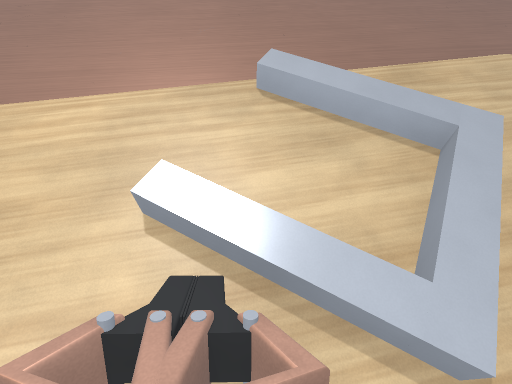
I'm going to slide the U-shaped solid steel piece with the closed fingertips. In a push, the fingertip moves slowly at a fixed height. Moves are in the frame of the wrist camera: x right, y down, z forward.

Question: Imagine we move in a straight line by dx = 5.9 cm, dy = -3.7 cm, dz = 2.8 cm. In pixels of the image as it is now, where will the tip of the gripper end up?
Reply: [329, 200]

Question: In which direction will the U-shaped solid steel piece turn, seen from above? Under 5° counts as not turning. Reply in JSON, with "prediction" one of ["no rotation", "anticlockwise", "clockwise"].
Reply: {"prediction": "no rotation"}

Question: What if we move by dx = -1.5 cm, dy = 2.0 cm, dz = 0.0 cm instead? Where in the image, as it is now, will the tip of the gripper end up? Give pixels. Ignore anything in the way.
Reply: [159, 346]

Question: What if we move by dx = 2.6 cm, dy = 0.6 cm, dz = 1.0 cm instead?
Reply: [262, 301]
